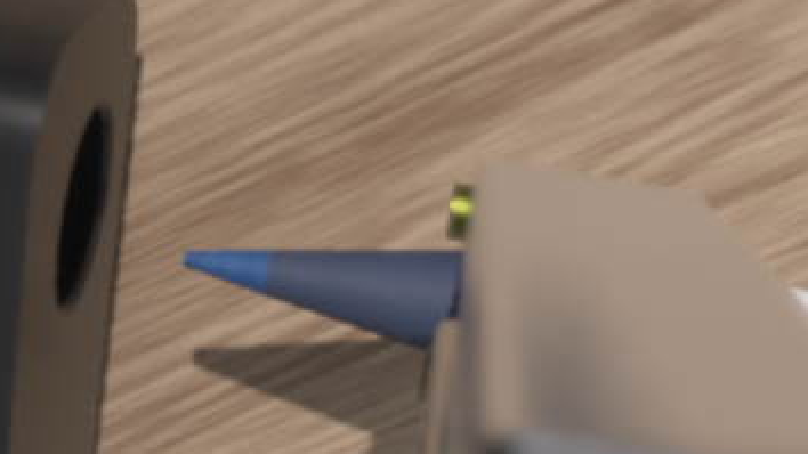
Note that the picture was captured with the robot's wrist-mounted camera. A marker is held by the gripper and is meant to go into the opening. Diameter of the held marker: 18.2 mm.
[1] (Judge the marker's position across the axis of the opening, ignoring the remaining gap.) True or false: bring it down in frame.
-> False

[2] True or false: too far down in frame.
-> True

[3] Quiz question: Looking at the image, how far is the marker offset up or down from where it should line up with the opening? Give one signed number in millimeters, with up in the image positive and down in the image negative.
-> -3.8 mm
